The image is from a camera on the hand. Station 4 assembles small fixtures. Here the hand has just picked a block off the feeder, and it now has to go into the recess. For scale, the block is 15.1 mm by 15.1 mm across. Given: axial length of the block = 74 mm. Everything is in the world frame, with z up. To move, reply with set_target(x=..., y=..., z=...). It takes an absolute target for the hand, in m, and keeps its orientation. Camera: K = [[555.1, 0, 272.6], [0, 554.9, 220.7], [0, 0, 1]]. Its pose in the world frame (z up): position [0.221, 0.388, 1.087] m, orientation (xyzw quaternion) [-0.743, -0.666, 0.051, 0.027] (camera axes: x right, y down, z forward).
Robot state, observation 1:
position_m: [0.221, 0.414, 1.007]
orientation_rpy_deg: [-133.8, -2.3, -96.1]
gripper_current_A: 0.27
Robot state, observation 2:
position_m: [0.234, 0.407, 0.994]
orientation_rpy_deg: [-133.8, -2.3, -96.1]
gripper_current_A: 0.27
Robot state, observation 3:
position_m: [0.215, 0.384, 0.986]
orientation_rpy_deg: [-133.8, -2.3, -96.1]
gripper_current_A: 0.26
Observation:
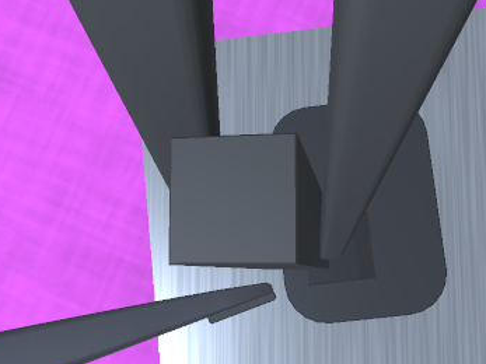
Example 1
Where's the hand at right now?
[0.215, 0.384, 0.986]

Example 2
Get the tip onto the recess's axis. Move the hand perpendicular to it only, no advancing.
set_target(x=0.217, y=0.396, z=0.986)

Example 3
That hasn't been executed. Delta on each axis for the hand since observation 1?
[-0.006, -0.030, -0.021]

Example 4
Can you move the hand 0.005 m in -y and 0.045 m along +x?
set_target(x=0.260, y=0.379, z=0.986)
